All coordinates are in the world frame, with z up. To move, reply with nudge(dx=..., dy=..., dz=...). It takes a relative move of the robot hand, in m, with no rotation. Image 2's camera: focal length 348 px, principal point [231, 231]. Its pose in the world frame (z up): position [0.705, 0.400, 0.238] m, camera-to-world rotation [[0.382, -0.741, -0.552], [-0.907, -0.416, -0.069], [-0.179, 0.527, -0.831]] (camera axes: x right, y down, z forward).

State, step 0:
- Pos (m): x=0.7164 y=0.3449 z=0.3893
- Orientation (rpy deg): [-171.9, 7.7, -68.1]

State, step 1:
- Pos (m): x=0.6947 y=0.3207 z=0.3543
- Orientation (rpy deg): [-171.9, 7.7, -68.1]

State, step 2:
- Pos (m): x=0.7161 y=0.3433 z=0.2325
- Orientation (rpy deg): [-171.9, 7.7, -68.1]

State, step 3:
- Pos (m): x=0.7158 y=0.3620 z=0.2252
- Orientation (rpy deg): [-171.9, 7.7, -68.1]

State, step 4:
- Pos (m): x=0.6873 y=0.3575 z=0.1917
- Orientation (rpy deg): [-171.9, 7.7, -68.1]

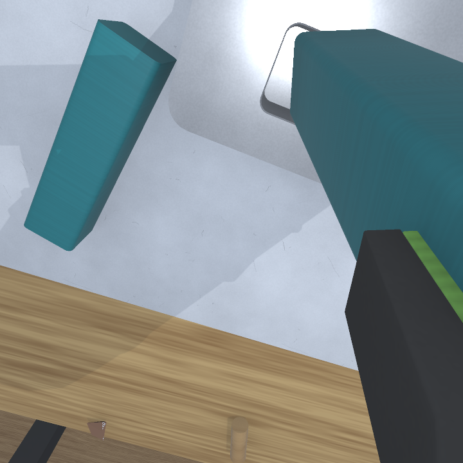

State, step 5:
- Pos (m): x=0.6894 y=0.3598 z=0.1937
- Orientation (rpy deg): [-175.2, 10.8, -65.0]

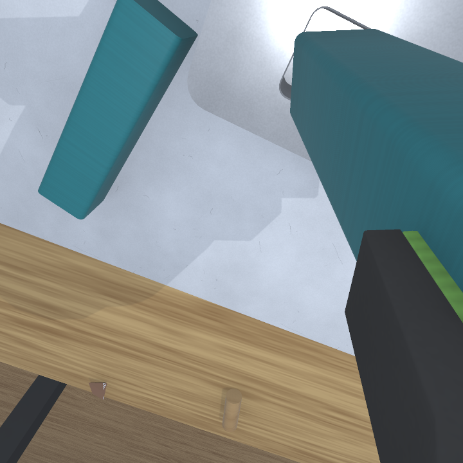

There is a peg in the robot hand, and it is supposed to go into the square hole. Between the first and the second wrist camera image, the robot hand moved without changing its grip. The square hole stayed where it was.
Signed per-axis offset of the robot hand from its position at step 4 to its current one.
x=0.0021 y=0.0023 z=0.0020
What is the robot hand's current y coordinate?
0.3598
